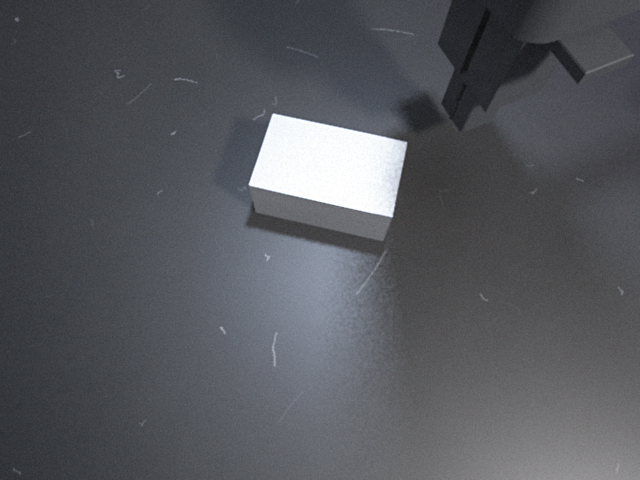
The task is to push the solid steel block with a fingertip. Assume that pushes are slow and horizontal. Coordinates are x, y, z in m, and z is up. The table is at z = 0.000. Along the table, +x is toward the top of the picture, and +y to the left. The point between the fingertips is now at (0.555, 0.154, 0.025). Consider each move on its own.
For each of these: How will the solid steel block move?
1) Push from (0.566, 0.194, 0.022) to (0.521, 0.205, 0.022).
It slides, and turns clockwise by about 30° (seen from above).
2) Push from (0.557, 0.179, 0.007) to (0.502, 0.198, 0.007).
It slides, and turns clockwise by about 45° (seen from above).
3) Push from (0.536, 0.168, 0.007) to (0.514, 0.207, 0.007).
It slides, and turns clockwise by about 10° (seen from above).
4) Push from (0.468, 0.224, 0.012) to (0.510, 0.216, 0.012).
It slides, and turns counterclockwise by about 35° (seen from above).
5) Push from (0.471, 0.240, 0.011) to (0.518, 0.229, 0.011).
It slides along with almost no turn.
